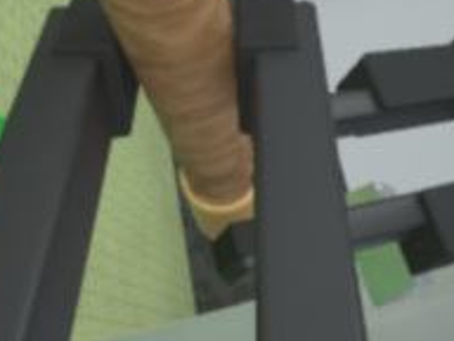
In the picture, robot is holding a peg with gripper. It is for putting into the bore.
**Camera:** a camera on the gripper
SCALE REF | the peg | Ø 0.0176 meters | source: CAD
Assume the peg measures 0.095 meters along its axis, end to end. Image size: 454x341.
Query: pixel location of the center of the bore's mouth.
x=221, y=170
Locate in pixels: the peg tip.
x=218, y=164
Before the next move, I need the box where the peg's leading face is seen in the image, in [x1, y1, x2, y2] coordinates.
[183, 130, 253, 199]
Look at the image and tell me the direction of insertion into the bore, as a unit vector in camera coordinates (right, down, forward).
[0.01, 0.47, 0.88]
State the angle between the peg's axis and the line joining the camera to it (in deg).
19
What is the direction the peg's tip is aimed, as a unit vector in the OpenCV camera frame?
[0.03, 0.47, 0.88]
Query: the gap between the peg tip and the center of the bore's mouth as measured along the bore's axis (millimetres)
11.0
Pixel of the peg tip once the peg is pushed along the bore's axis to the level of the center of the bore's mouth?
x=221, y=177
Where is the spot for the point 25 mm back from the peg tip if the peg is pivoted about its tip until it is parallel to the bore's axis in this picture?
x=210, y=128
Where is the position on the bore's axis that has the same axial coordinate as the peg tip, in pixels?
x=218, y=157
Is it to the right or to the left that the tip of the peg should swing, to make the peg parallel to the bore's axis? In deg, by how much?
2° left
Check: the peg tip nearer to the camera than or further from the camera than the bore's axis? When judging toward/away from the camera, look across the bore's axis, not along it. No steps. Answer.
nearer
